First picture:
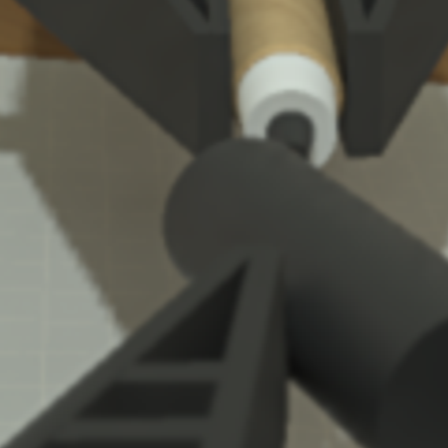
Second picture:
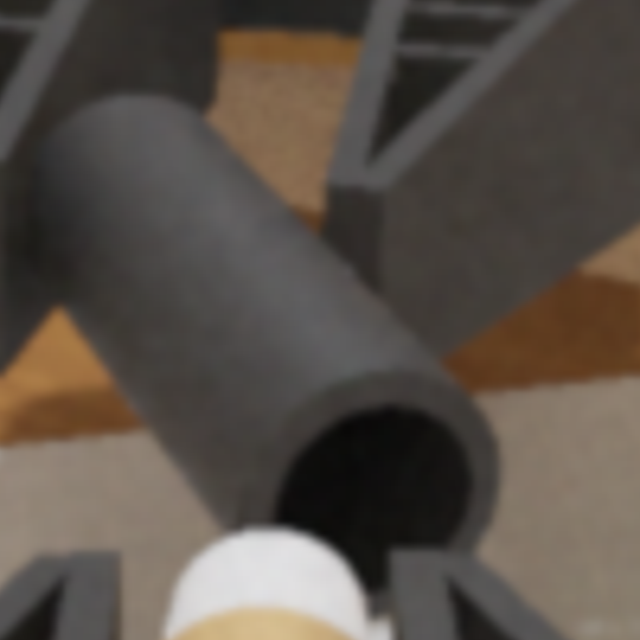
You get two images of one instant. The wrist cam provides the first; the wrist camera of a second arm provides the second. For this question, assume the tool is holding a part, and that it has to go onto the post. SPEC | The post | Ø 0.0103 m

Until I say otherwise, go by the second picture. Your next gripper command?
Tilt the part's tail end 21° right and 4° away from the camera, pivoting on its leading end. Shift the part 5.3 mm left and 1.4 mm toward the camera. Then slide it straight on.
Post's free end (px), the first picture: [293, 157]
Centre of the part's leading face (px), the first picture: [240, 215]
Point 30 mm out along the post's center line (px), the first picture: [309, 292]
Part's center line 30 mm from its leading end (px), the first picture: [384, 333]
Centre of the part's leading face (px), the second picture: [373, 501]
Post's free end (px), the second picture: [270, 561]
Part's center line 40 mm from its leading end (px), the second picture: [148, 229]
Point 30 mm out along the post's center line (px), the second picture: [281, 347]
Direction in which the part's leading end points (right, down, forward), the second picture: [0.33, 0.45, -0.83]
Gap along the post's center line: 10.8 mm
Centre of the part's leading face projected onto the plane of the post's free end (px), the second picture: [375, 588]
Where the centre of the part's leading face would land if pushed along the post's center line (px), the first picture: [239, 171]

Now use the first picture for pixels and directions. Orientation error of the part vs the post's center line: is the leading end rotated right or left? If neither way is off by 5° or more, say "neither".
Left

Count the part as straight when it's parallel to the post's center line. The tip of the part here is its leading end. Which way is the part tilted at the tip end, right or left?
Left

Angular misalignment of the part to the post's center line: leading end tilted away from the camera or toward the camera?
Away
